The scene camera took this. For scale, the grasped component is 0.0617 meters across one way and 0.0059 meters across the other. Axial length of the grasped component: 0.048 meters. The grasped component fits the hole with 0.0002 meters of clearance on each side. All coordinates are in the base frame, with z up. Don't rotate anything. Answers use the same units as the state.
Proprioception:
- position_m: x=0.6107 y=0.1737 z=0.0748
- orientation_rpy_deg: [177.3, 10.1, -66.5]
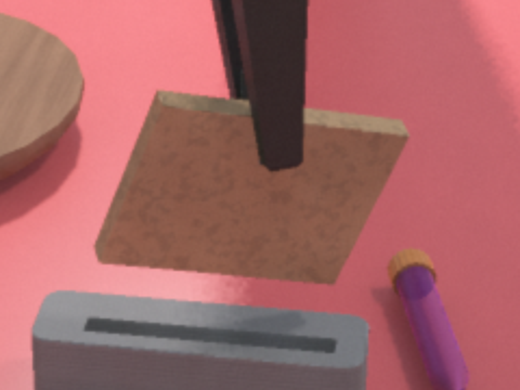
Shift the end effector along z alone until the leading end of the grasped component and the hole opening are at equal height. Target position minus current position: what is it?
x=0.0000 y=0.0000 z=-0.0200

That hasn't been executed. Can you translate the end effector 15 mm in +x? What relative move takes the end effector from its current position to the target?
x=0.0150 y=0.0000 z=0.0000
